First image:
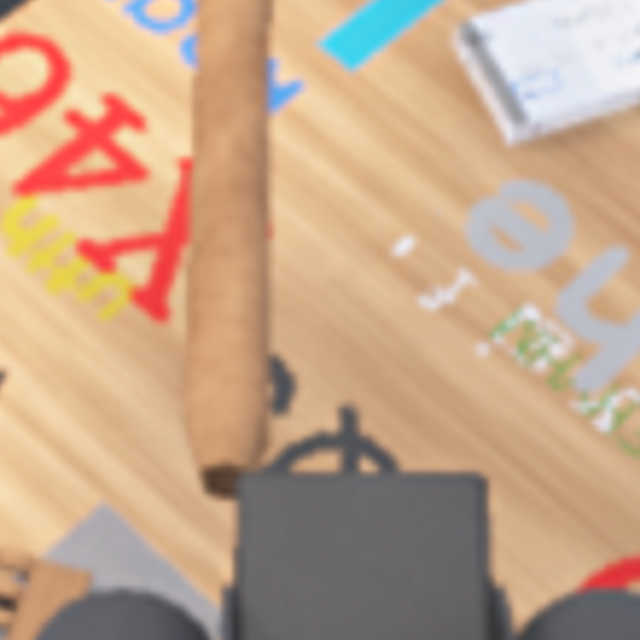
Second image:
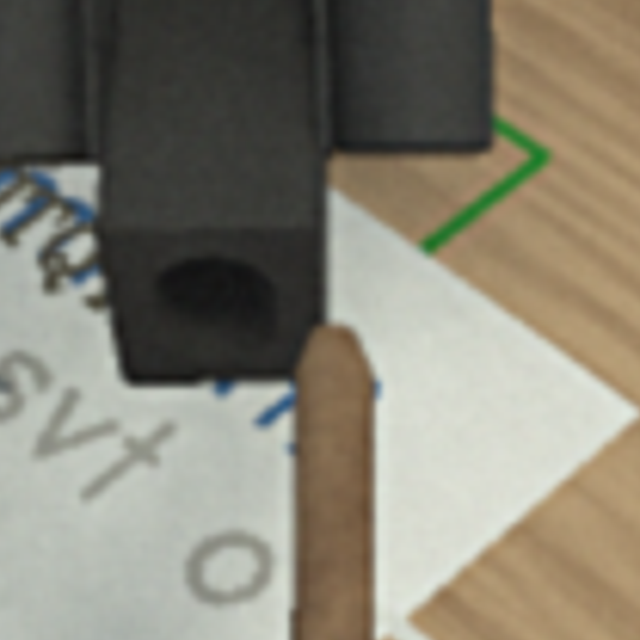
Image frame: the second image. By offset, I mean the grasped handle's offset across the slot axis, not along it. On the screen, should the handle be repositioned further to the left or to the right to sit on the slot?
It should be repositioned further to the left.
